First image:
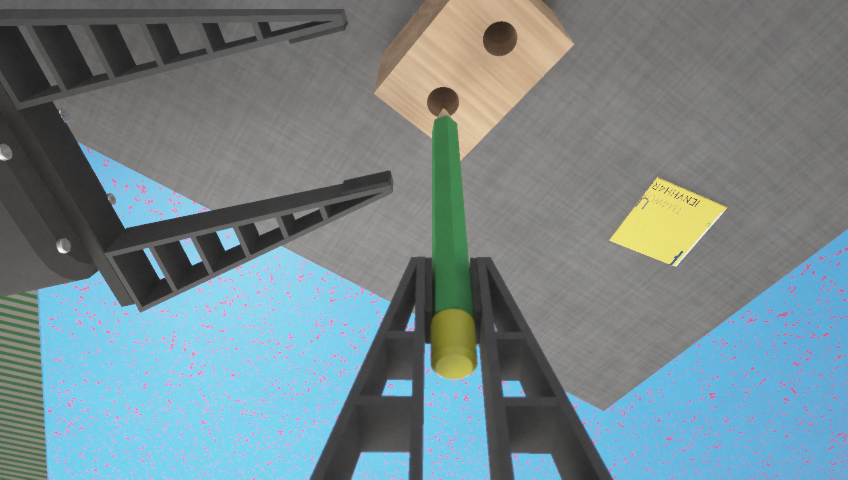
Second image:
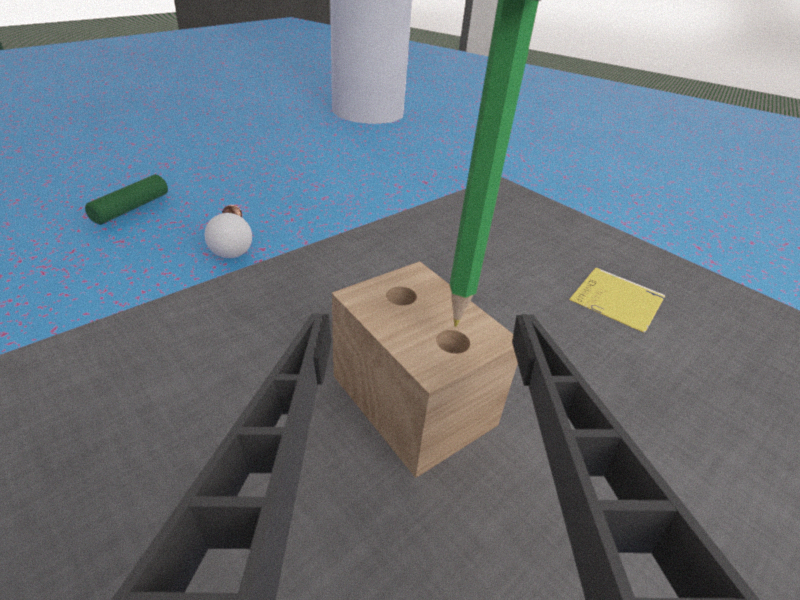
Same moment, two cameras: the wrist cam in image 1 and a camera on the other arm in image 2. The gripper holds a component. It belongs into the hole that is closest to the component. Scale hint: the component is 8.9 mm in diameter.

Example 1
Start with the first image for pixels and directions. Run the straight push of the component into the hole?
Yes. It's lined up and straight, so push it straight in.
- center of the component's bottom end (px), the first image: [443, 109]
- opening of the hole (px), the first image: [443, 102]
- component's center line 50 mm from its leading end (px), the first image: [446, 178]
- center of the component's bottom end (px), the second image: [455, 326]
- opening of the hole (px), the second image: [453, 341]
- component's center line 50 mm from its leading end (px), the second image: [482, 185]
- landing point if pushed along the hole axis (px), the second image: [452, 341]
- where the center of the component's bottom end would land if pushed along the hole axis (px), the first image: [443, 102]
